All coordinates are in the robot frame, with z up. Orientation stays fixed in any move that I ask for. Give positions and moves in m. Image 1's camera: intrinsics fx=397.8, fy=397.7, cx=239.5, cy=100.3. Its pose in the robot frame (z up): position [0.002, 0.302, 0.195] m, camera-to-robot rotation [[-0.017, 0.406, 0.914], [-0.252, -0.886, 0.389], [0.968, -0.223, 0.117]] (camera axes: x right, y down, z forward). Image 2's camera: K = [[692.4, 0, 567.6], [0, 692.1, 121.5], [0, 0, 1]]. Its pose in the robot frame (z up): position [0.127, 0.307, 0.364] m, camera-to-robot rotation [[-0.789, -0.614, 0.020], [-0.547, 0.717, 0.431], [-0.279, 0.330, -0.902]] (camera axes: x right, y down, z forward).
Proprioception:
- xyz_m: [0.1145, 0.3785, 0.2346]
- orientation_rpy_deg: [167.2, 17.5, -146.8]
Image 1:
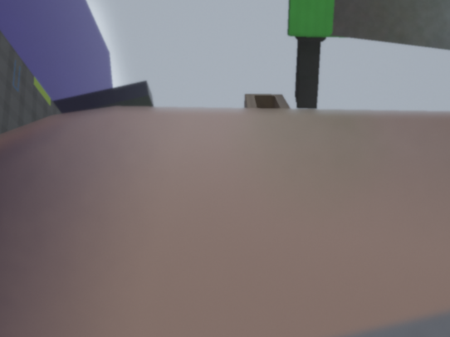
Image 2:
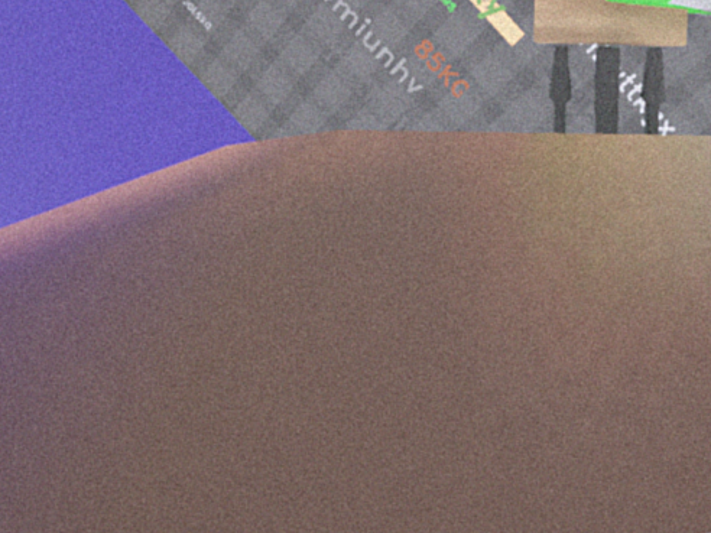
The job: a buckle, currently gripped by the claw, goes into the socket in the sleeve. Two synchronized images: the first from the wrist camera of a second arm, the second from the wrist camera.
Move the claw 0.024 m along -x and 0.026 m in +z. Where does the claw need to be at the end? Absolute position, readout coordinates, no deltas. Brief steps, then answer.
Now at [0.1145, 0.3785, 0.2346]
Move by [-0.0240, 0.0000, 0.0260]
x: 0.1145 - 0.0240 = 0.0905
y: 0.3785 + 0.0000 = 0.3785
z: 0.2346 + 0.0260 = 0.2606
Answer: [0.0905, 0.3785, 0.2606]
